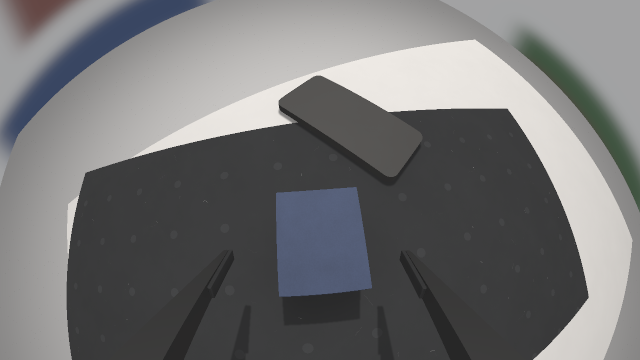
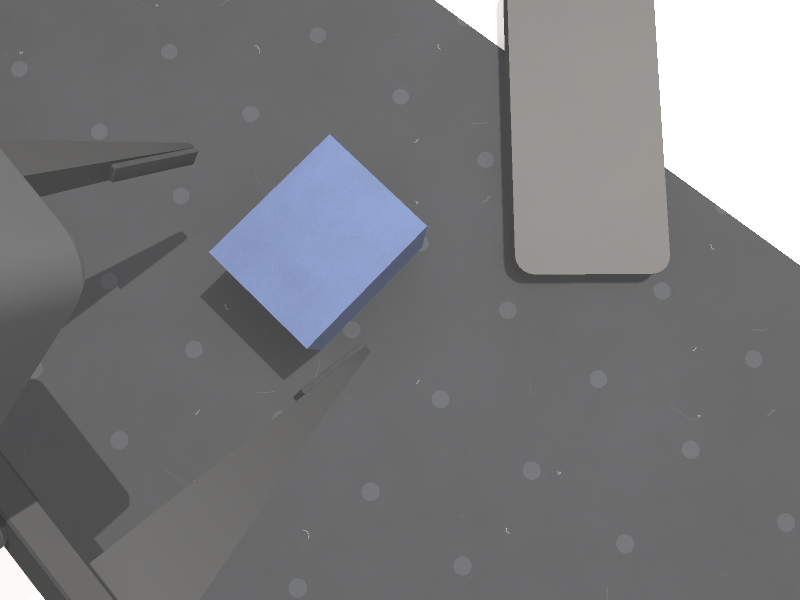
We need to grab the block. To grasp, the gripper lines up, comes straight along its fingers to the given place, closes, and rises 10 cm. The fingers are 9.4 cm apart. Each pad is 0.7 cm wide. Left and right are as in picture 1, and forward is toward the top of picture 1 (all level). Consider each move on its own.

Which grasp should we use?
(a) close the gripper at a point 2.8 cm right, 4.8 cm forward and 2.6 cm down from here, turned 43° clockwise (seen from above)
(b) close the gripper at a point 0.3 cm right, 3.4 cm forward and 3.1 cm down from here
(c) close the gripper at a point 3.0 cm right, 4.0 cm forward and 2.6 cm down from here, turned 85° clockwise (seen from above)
(b)

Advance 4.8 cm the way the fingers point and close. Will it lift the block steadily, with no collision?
Yes

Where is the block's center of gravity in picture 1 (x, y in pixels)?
(320, 246)
